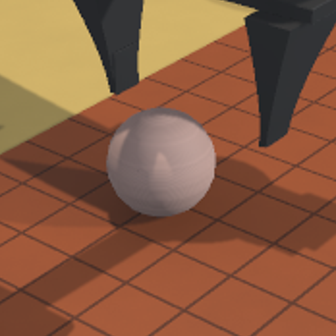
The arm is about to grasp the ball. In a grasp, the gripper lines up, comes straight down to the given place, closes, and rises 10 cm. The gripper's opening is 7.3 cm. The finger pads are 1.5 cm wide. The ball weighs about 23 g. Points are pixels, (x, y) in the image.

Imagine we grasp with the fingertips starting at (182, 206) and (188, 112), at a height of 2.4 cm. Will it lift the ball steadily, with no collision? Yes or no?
Yes
